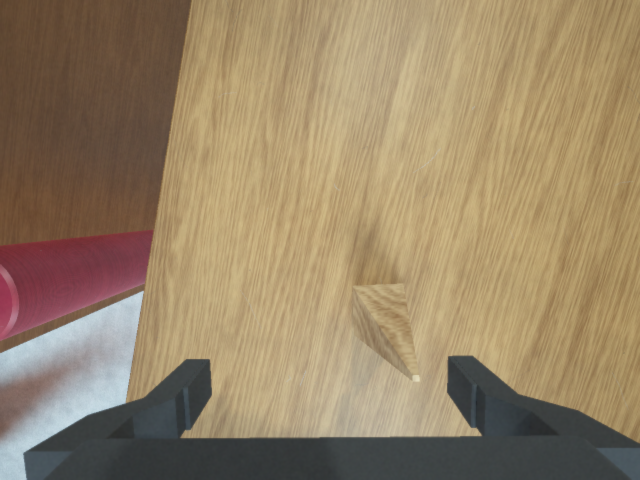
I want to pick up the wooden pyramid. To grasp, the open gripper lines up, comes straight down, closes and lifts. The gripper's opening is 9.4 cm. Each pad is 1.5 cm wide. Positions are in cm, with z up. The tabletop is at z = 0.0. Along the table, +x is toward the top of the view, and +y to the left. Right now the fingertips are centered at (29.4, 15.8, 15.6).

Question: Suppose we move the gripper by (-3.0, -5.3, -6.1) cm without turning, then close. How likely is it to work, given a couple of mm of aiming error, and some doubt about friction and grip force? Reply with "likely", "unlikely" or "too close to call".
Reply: likely

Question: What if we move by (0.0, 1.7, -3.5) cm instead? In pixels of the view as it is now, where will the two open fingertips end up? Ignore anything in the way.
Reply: (206, 338) and (386, 335)

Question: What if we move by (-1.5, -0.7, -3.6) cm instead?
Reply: (251, 364) and (429, 362)

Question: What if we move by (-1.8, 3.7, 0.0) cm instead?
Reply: (124, 417) and (354, 415)
